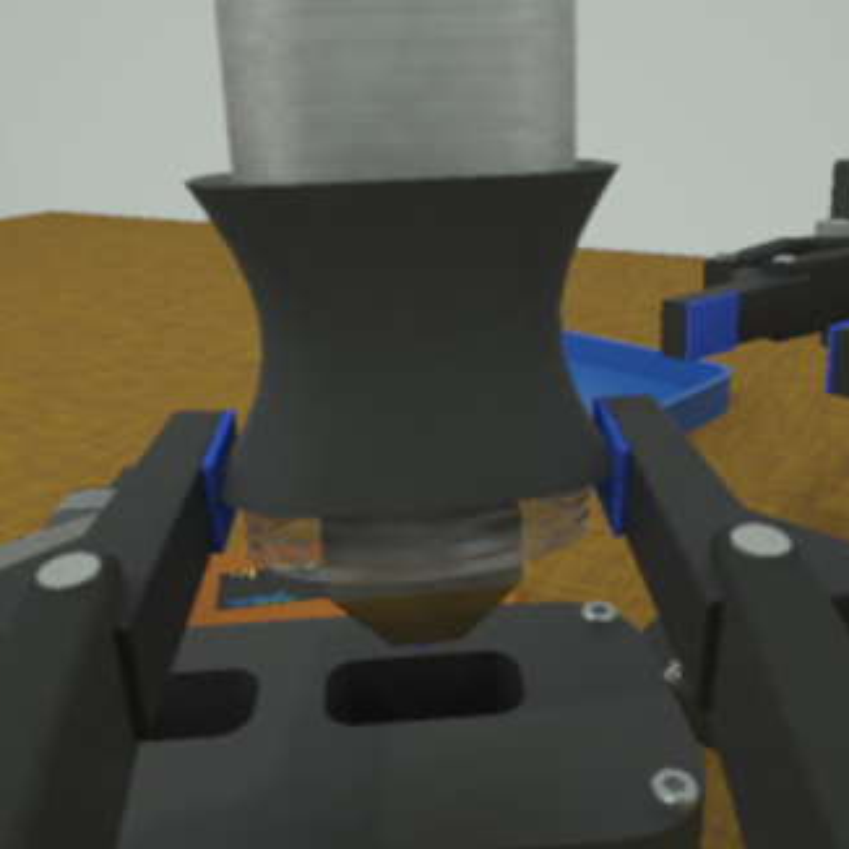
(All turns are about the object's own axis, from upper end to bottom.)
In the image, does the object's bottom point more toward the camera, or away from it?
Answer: Away

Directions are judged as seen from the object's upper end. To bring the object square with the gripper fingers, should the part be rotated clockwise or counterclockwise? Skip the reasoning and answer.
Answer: Clockwise
